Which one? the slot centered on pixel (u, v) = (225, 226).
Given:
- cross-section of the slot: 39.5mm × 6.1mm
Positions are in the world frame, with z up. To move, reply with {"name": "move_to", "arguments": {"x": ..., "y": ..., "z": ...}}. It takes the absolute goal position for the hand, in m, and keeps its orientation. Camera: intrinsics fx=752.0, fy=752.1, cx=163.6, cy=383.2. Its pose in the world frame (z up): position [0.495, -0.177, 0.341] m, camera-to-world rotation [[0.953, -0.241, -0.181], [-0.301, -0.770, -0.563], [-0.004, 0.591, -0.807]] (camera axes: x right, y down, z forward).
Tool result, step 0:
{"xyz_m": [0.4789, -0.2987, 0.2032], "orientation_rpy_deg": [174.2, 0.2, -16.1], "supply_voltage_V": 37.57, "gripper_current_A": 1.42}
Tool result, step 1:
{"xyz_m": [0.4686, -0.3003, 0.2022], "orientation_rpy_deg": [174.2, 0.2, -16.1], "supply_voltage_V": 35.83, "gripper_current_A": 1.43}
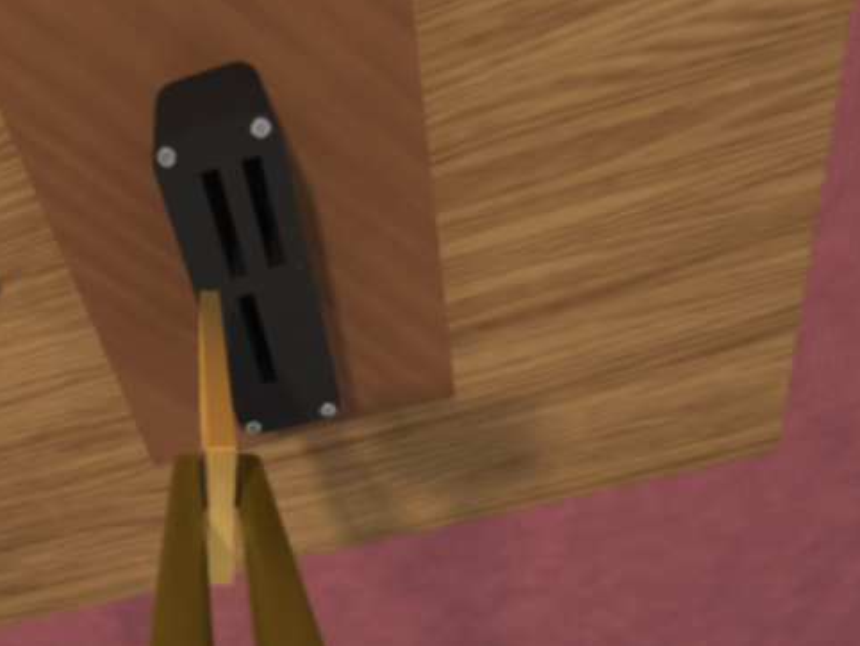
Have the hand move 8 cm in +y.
{"name": "move_to", "arguments": {"x": 0.4686, "y": -0.2203, "z": 0.2022}}
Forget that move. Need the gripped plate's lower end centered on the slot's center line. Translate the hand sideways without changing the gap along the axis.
{"name": "move_to", "arguments": {"x": 0.4823, "y": -0.2762, "z": 0.2022}}
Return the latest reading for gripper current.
1.43 A
